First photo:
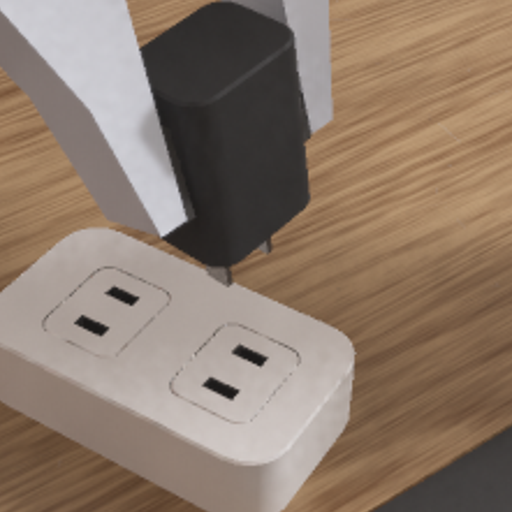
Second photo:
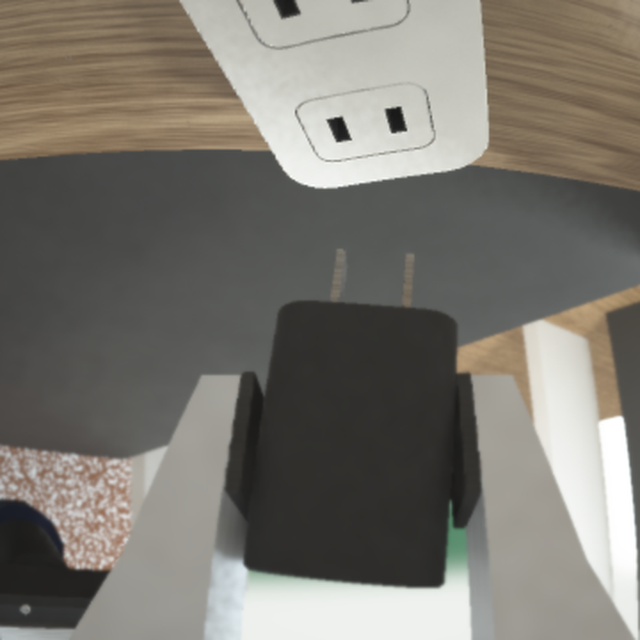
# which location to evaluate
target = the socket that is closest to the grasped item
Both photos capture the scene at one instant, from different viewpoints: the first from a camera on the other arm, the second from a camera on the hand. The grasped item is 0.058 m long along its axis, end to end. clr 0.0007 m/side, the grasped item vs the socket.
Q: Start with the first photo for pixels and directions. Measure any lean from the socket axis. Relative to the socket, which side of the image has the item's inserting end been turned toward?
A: Right
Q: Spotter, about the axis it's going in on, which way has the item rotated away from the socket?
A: Clockwise
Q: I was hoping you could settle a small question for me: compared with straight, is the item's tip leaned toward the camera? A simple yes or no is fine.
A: No
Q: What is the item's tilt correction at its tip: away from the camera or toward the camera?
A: The tip needs 3° toward the camera.
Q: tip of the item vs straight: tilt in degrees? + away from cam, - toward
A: +3°
